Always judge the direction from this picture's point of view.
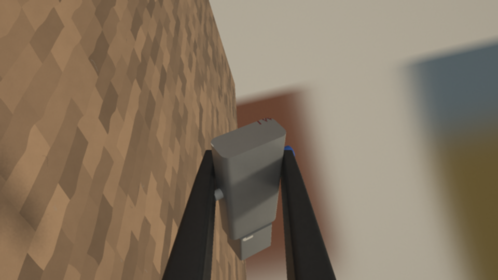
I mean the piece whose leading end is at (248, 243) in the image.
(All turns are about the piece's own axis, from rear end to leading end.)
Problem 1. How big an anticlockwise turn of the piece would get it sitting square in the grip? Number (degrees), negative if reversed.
-32

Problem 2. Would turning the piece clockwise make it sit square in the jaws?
Yes
